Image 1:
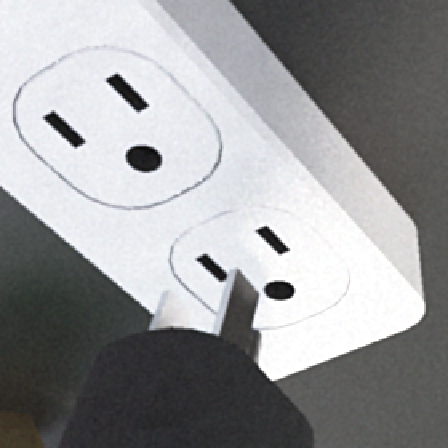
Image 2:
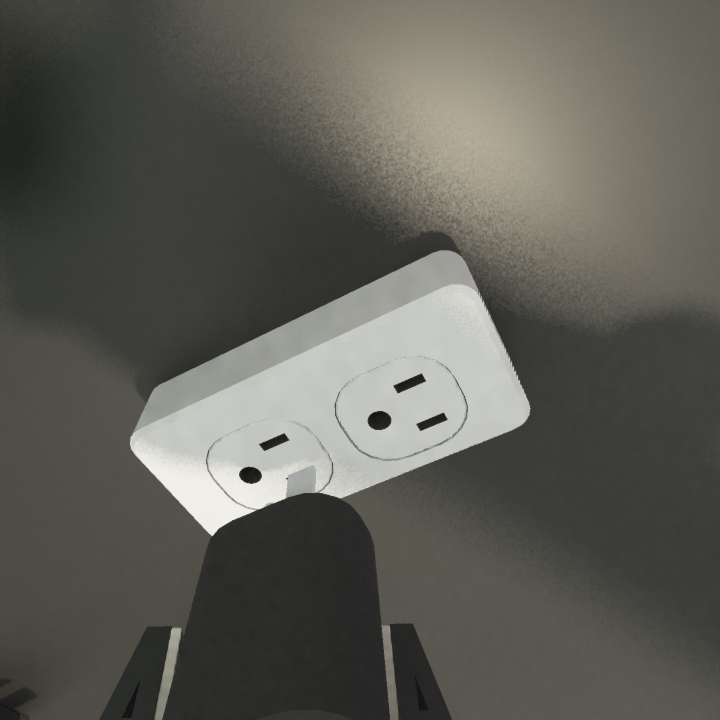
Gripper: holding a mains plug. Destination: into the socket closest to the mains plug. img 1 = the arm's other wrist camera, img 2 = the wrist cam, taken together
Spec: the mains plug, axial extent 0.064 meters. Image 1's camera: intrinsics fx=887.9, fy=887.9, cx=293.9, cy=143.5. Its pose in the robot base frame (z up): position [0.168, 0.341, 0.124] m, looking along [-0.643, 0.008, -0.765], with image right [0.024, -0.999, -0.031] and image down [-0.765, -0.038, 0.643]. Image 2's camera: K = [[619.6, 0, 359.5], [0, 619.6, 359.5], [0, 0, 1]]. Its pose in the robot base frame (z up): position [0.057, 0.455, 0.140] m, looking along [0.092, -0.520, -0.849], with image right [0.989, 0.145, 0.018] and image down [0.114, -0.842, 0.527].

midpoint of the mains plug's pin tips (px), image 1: [229, 311]
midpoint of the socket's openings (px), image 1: [260, 271]
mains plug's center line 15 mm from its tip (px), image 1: [208, 392]
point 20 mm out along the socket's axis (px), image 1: [252, 368]
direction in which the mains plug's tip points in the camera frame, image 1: [0.15, -0.63, 0.76]
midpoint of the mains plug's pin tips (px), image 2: [294, 500]
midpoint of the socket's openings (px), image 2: [270, 467]
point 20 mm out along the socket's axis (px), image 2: [260, 526]
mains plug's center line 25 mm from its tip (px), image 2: [288, 581]
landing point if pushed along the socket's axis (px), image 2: [299, 458]
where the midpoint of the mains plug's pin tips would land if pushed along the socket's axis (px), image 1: [237, 242]

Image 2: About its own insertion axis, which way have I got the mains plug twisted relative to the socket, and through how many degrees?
Clockwise, through 3 degrees.

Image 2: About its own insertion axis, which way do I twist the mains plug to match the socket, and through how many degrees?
Counterclockwise, through 3 degrees.

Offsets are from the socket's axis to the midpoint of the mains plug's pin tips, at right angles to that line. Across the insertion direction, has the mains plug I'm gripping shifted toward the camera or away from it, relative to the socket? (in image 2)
It has shifted toward the camera.

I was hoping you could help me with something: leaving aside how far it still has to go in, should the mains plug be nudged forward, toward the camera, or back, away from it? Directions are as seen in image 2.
back

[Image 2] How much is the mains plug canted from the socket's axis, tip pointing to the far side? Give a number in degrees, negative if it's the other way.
7

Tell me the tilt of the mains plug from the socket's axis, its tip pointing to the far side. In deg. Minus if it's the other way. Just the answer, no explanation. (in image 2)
7

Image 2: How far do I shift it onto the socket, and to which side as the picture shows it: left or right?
7 mm to the left

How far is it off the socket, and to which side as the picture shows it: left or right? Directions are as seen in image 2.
7 mm to the right

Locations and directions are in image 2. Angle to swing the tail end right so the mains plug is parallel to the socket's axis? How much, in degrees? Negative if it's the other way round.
0
